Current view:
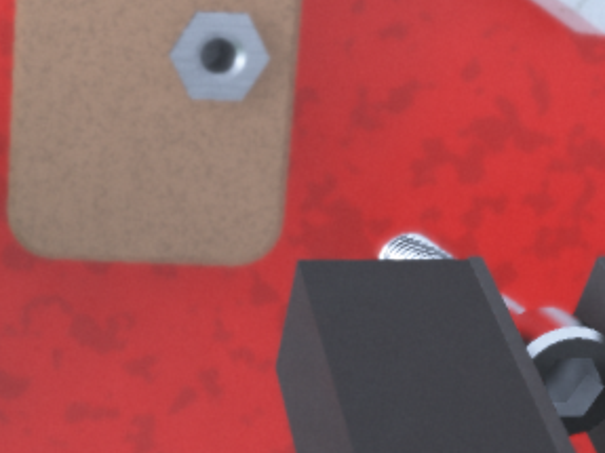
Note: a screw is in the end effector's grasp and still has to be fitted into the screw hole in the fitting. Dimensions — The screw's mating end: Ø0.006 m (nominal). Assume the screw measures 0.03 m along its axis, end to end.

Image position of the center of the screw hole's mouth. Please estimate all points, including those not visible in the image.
(219, 56)
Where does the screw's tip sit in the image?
(406, 259)
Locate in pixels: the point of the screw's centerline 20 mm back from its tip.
(503, 336)
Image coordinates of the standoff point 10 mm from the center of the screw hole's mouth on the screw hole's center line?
(230, 61)
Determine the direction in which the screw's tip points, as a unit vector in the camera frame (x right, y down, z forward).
[-0.08, -0.24, 0.97]
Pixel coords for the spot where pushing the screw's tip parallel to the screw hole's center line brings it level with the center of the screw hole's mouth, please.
(245, 137)
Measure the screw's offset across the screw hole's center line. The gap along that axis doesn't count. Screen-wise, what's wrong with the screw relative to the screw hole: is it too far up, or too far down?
It's too far down on the screen.
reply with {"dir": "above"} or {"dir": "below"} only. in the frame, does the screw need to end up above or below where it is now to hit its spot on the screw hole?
{"dir": "above"}
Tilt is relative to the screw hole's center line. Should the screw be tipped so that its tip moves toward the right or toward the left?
Its tip should move toward the right.
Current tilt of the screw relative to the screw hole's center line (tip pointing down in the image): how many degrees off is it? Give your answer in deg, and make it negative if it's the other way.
-4
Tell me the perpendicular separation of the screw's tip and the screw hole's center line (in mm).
14.7
